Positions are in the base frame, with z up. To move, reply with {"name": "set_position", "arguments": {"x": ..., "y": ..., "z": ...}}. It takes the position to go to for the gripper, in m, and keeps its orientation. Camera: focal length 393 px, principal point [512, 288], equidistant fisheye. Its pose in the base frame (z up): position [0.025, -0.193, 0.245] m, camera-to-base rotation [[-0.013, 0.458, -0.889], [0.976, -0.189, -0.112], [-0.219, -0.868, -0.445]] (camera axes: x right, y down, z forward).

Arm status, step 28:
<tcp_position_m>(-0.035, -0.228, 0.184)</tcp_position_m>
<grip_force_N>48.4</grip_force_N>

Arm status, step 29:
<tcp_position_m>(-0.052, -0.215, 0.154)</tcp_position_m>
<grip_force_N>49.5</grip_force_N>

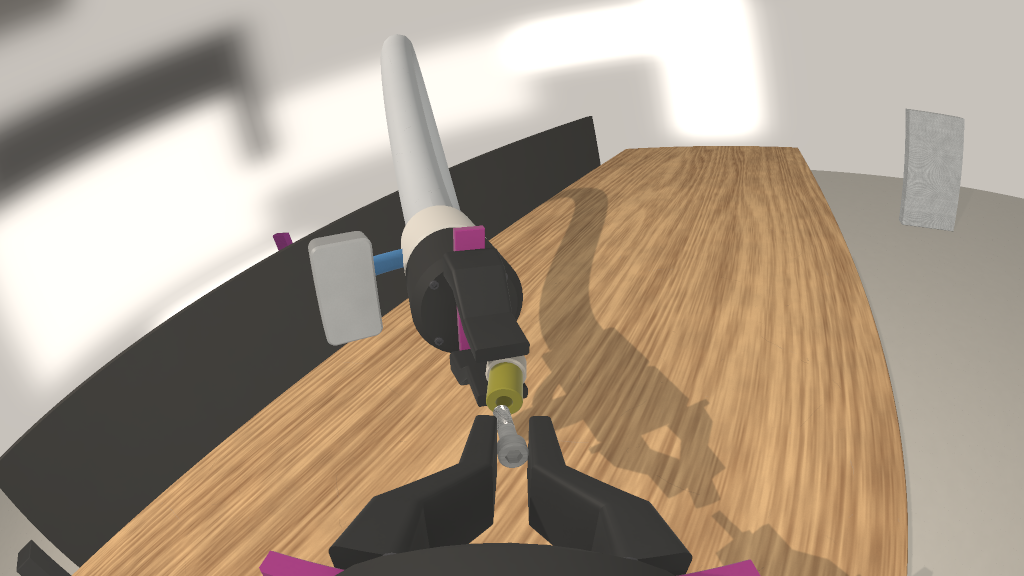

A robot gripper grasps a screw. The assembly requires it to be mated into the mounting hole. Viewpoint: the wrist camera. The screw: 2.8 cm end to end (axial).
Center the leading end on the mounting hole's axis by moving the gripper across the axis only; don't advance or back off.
{"name": "set_position", "arguments": {"x": -0.052, "y": -0.215, "z": 0.151}}
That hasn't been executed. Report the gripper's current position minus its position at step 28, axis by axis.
(-0.017, 0.013, -0.030)
